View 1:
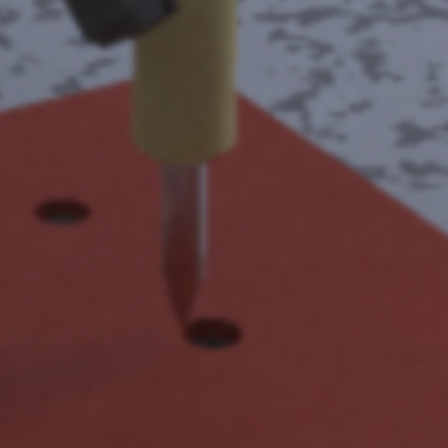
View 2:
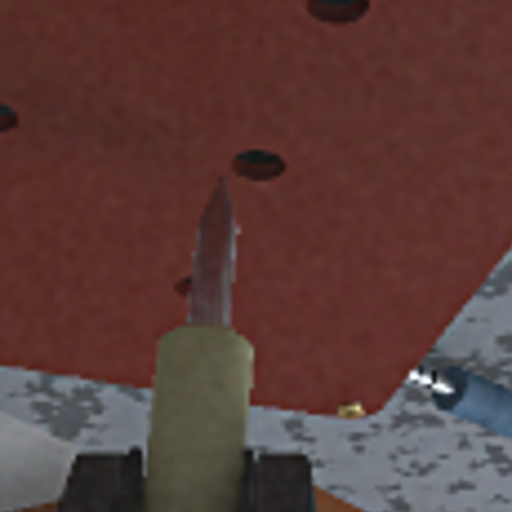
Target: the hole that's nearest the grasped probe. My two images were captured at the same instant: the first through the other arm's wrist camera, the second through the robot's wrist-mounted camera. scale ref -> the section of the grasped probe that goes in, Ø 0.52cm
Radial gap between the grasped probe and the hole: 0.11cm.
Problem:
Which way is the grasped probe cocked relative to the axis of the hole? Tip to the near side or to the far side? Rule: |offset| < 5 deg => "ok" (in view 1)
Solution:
ok

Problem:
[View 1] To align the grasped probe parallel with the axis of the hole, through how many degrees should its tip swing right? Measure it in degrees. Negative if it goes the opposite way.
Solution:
-1

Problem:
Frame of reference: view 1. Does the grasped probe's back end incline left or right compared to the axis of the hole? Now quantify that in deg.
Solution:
Left, 1 deg

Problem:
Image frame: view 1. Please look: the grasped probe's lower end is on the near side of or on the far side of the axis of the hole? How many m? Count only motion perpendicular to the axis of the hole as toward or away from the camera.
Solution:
Near side, 0.0030 m

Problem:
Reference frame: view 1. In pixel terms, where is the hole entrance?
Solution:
(212, 333)

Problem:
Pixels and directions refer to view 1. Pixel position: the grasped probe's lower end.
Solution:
(182, 326)

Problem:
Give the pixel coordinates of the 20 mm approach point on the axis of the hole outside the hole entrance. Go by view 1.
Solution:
(216, 186)

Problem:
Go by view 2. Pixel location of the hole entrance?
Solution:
(258, 165)

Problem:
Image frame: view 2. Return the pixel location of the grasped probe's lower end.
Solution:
(222, 178)

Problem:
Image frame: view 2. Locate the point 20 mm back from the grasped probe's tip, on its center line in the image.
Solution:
(209, 310)

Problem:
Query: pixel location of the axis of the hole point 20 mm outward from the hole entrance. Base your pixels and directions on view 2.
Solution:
(251, 296)

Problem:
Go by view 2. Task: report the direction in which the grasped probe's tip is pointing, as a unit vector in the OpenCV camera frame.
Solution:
[0.06, -0.83, 0.56]

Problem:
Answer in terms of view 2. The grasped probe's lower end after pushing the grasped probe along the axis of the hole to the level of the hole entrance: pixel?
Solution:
(223, 161)

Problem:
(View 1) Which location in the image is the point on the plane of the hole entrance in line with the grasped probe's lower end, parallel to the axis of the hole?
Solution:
(181, 345)

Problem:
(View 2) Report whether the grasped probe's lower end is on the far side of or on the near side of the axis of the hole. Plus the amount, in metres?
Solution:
Near side, 0.0004 m
